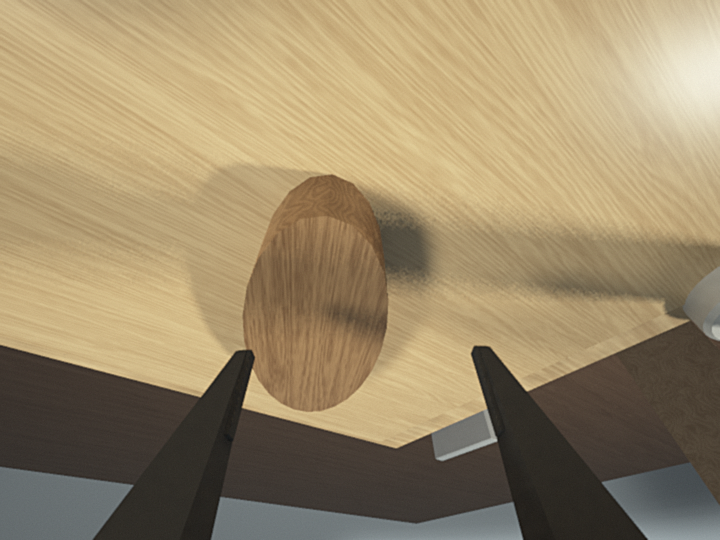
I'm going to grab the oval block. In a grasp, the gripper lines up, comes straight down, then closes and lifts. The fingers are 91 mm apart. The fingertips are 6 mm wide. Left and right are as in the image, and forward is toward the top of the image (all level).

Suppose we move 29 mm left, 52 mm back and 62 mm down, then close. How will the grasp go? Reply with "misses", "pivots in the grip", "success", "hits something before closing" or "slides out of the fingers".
success
